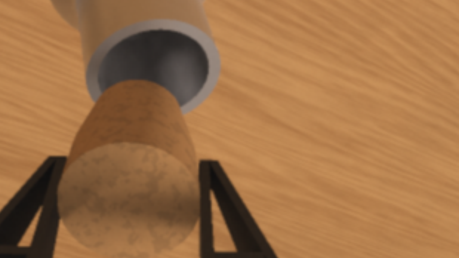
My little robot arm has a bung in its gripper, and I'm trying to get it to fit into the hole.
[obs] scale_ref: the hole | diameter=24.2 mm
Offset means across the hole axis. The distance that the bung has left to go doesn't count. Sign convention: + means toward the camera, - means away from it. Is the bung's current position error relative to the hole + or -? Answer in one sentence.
The error is -.
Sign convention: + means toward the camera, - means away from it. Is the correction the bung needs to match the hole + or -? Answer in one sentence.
The correction is +.
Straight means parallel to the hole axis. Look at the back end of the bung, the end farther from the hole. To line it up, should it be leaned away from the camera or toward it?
Away
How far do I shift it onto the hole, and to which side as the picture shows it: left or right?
5 mm to the right
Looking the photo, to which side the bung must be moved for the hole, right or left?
Right
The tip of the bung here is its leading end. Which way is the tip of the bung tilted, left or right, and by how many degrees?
Right, 8.3 degrees
